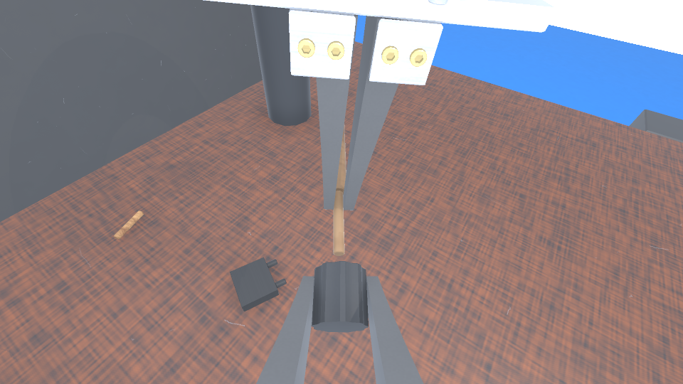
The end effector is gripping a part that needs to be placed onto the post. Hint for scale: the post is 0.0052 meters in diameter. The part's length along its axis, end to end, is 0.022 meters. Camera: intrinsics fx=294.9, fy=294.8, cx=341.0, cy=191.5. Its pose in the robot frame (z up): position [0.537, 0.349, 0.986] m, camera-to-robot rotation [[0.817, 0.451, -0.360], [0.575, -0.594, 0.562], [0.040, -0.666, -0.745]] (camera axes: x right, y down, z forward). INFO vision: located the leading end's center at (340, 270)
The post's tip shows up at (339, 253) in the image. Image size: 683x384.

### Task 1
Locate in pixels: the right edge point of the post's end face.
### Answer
(344, 253)
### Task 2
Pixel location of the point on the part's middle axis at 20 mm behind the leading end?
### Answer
(340, 320)
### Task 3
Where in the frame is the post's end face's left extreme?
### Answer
(333, 254)
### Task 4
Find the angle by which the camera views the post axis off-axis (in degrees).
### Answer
65.7°
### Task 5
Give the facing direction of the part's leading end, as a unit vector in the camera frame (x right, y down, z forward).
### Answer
[0.00, -0.82, 0.57]
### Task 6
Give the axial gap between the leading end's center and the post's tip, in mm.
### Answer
9.3 mm
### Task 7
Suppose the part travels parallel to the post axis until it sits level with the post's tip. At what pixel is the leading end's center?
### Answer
(339, 250)
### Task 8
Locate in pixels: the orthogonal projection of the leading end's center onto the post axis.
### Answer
(339, 273)
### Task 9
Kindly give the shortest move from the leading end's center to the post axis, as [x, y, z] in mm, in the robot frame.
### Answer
[-0.4, 0.2, -4.0]
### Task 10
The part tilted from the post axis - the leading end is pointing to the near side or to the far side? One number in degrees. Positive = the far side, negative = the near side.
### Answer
-1.2
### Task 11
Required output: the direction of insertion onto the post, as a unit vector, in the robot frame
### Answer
[-0.59, 0.80, 0.10]
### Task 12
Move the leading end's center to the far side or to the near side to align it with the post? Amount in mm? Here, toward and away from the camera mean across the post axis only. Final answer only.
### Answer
Far side, 4.0 mm
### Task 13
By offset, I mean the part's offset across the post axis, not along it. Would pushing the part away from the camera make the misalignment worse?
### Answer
No
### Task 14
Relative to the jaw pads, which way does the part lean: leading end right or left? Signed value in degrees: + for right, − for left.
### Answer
0.0
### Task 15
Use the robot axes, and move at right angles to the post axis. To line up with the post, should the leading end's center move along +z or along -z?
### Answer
-z
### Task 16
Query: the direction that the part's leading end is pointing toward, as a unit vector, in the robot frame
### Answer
[-0.57, 0.81, 0.12]
